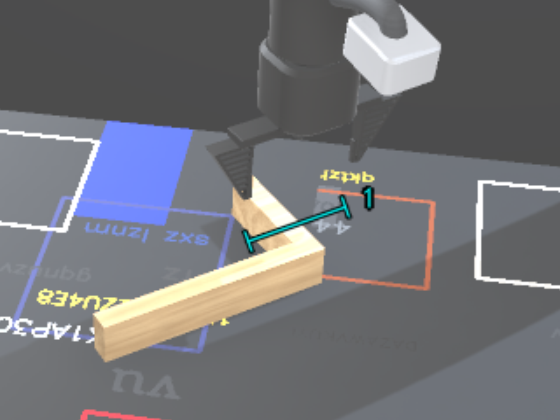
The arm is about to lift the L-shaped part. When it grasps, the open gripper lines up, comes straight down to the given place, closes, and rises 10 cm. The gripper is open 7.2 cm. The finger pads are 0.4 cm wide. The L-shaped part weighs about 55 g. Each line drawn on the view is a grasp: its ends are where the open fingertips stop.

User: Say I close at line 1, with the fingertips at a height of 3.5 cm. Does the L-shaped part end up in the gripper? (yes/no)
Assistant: no
